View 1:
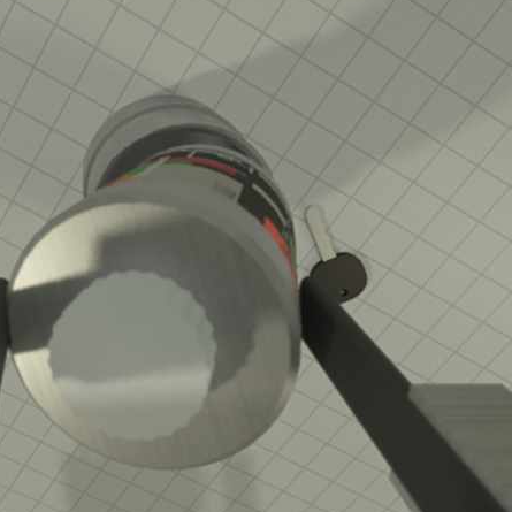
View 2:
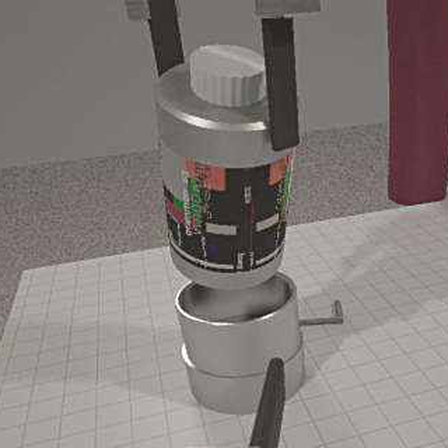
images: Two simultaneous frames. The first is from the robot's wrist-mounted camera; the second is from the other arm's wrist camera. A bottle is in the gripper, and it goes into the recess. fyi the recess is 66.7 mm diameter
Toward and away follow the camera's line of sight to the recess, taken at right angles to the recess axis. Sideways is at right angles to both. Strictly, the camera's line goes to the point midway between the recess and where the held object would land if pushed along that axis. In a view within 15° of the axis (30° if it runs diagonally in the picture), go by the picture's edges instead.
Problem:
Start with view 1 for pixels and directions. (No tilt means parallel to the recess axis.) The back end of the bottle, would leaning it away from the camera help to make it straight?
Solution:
Yes
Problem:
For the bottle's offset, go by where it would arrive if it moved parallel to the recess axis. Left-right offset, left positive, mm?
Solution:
-1 mm
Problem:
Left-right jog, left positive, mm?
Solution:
1 mm
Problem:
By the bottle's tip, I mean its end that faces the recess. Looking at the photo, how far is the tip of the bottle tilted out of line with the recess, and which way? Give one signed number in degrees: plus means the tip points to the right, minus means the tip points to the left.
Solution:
13°
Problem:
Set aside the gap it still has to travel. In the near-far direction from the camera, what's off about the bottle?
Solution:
It's too near the camera.
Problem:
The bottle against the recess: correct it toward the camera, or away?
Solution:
away
